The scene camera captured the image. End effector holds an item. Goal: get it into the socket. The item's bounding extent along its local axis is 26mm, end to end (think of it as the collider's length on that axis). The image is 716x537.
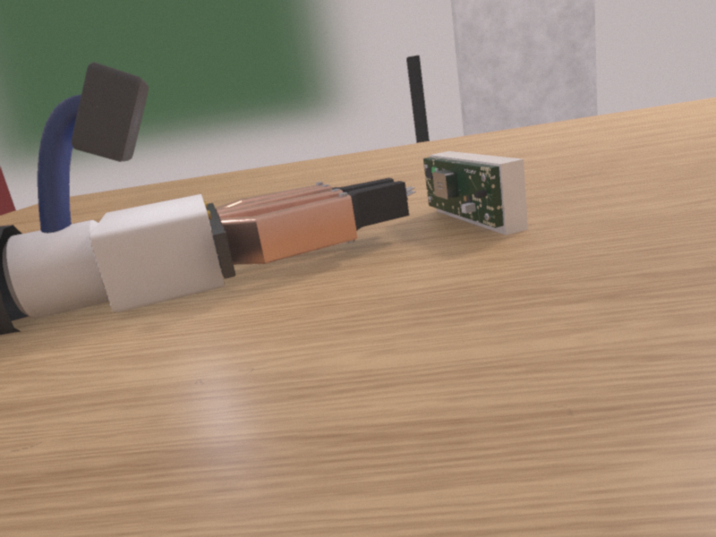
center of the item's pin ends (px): (413, 189)
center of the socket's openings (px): (440, 185)
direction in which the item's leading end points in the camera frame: [0.87, -0.44, 0.23]
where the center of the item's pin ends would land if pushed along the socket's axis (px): (437, 184)

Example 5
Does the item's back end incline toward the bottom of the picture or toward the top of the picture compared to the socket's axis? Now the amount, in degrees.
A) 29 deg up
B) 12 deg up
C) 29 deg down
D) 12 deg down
D

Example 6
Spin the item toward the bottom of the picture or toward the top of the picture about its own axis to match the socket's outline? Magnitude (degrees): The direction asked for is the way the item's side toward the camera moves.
Hard to tell from this view: probably between 8 deg up and 38 deg down. I'd look again from closer, or from another side.
